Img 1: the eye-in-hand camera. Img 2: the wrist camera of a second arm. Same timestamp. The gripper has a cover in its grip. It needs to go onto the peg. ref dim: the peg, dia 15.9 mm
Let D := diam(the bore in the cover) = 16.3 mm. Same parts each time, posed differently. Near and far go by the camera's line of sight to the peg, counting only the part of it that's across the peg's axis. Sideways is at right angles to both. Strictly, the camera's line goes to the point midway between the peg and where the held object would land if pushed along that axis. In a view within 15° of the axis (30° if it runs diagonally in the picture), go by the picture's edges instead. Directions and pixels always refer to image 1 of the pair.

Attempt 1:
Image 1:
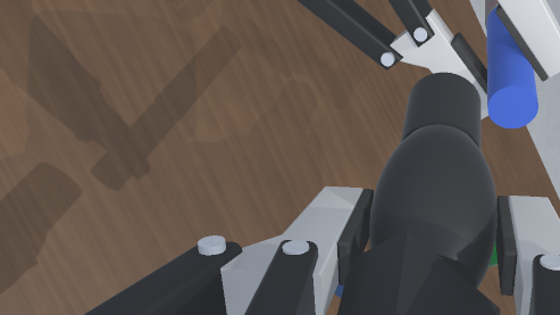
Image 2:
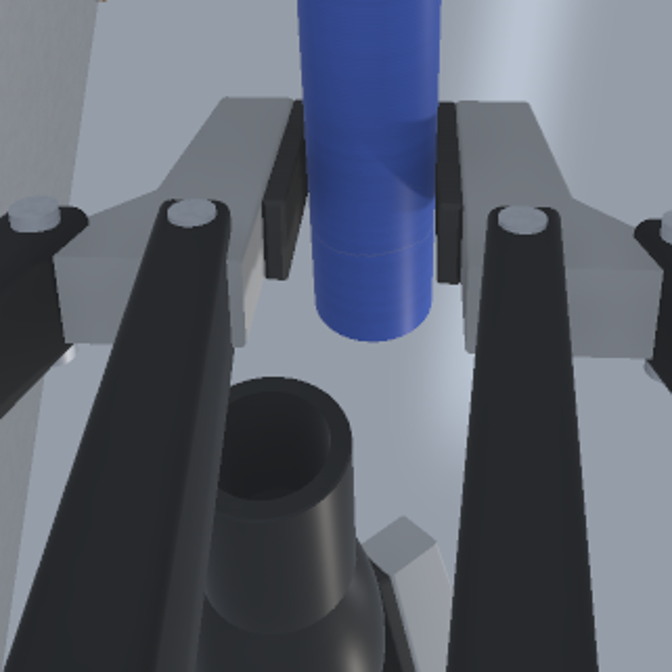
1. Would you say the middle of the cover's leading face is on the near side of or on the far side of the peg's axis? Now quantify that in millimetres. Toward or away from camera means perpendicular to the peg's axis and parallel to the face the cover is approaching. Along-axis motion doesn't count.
Near side, 6.8 mm
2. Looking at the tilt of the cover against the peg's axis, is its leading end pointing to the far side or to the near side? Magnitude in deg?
0 degrees
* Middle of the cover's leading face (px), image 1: [444, 104]
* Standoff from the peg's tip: 7.9 mm

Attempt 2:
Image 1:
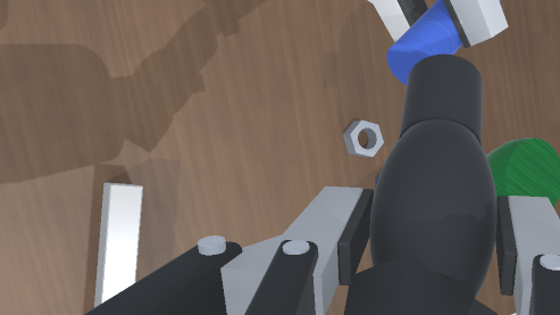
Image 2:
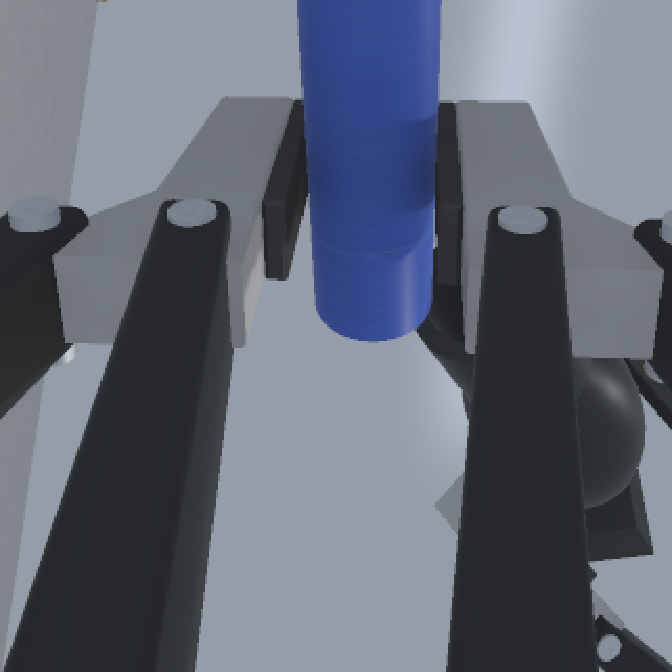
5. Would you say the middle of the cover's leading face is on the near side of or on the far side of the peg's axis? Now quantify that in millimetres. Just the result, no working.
Near side, 11.9 mm
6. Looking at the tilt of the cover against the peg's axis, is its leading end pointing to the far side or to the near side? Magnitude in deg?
Far side, 15 degrees
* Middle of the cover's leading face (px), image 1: [444, 84]
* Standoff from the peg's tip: 5.3 mm
